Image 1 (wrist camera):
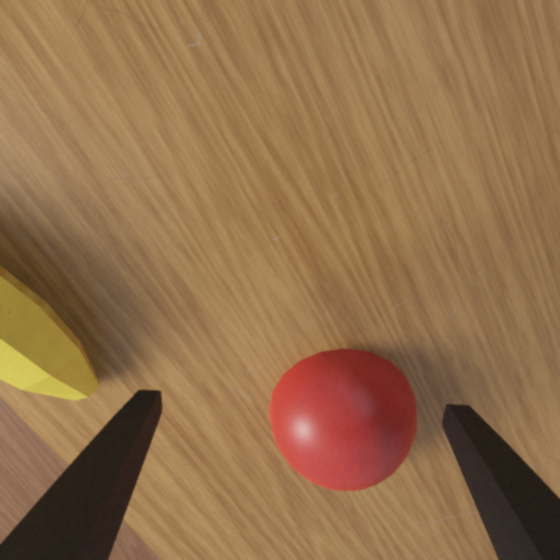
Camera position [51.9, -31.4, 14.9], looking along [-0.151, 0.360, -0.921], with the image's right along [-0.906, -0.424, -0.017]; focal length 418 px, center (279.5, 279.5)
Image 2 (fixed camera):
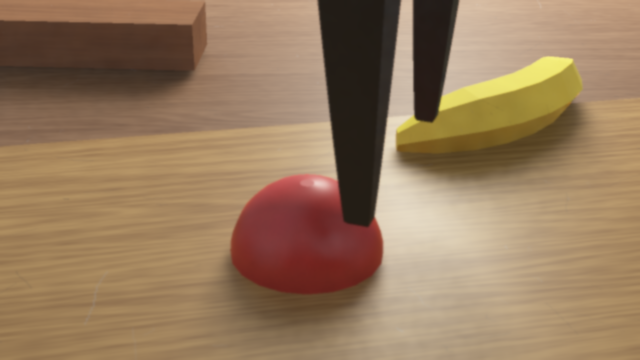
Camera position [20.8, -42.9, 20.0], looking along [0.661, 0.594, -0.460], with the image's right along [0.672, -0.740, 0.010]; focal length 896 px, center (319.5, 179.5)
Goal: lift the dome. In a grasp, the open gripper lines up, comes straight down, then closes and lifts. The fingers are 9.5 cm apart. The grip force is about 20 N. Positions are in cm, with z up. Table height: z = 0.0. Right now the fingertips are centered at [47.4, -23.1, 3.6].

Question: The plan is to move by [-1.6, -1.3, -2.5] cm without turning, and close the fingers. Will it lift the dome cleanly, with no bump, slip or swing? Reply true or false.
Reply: false

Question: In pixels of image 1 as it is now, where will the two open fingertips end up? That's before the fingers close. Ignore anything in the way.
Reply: [229, 347] and [474, 358]

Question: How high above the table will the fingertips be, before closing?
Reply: 1.1 cm
